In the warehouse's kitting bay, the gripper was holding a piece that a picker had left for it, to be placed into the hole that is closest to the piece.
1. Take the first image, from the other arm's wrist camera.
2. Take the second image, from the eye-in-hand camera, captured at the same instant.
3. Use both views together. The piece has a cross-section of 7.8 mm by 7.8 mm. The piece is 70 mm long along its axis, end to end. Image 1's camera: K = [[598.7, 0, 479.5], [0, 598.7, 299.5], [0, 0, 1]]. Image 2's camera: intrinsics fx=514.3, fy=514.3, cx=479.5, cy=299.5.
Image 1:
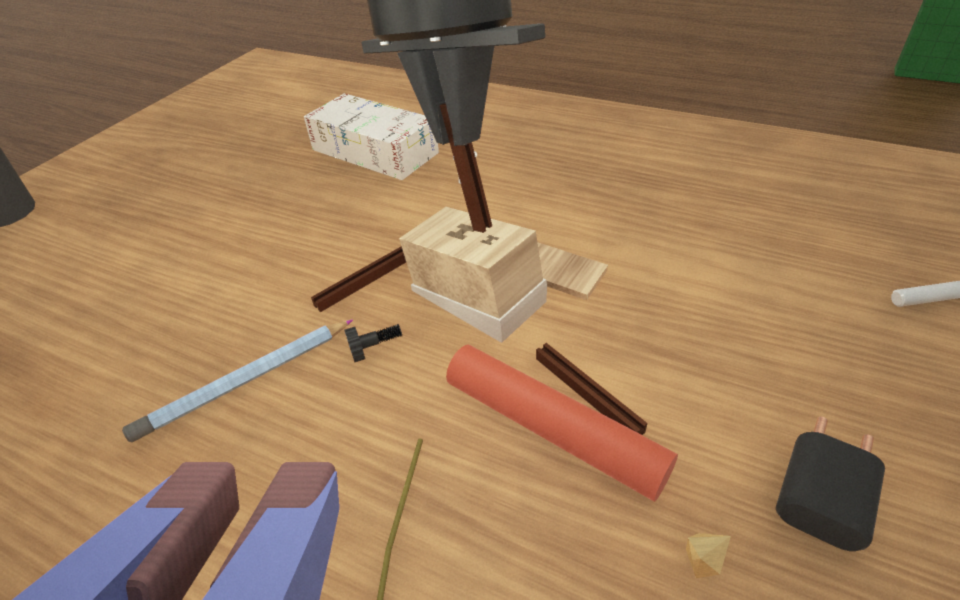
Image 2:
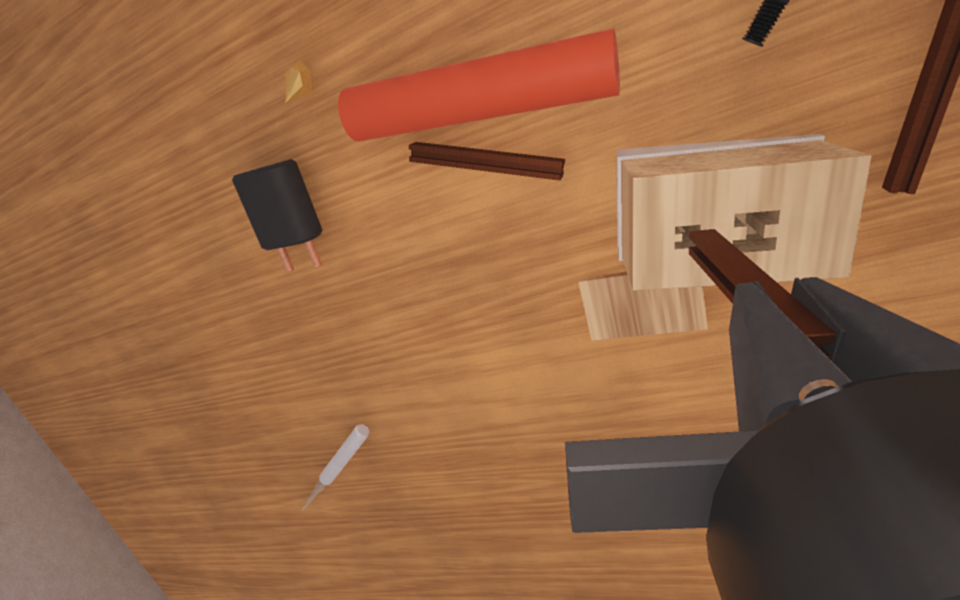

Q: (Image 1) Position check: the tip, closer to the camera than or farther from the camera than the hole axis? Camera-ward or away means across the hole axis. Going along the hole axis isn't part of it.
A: farther
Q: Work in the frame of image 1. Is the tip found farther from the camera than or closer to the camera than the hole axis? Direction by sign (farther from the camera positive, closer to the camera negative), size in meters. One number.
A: 0.001
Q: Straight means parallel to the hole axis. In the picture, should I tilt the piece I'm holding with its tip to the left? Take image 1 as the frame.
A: Yes
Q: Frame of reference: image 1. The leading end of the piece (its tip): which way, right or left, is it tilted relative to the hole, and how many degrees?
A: Right, 2°
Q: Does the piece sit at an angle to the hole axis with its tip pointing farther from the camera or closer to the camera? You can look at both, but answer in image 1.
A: closer
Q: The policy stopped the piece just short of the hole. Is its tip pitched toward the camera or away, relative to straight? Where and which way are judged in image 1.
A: Its tip is pitched toward the camera.
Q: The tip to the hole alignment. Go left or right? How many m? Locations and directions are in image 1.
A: 0.002 m right
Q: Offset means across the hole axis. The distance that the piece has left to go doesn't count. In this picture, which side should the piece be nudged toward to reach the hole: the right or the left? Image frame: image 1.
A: It should be nudged toward the right.
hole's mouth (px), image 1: (489, 239)
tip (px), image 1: (483, 228)
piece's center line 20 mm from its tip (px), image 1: (474, 195)
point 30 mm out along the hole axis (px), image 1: (479, 191)
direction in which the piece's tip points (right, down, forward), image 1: [0.23, 0.81, 0.54]
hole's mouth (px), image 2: (687, 237)
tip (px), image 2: (701, 241)
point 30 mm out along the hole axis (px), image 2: (711, 270)
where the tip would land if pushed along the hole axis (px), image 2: (695, 234)
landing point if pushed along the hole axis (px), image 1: (485, 239)
